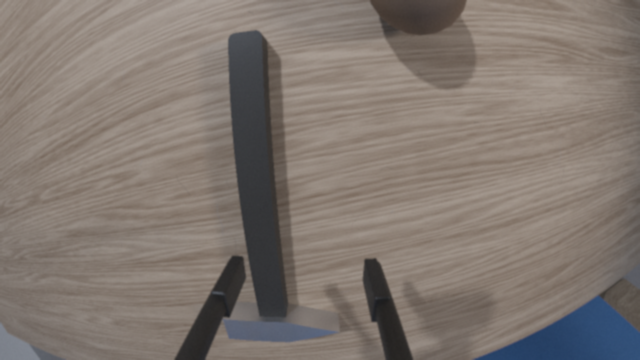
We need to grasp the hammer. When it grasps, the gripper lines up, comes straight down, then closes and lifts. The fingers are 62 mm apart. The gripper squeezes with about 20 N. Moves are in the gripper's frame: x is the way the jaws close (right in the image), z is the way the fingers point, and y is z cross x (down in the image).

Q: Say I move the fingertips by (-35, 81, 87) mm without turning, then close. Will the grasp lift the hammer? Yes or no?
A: Yes
